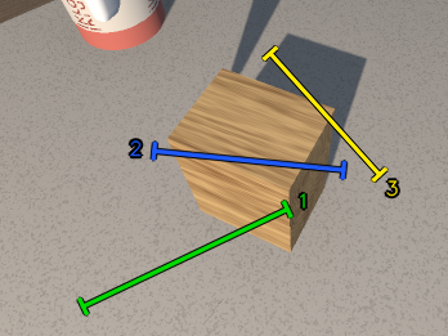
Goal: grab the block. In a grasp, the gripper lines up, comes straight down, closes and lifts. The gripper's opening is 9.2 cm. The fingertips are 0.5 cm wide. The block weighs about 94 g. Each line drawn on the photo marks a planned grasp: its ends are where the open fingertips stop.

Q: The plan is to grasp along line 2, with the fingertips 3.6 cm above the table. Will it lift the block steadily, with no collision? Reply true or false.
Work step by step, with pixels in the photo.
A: Open fingertips: (154, 151) and (343, 170)
Way in: clear.
The fingers overlap it by 3.0 cm from their tips.
Width at the pads: 5.9 cm
Once gripped, the pads press on it about 15° from head-on.
Weight: about 94 g
Center of mass: (258, 166), 0.1 cm horizontally from the middle of where it's gripped
The pads can hold that.
Answer: true
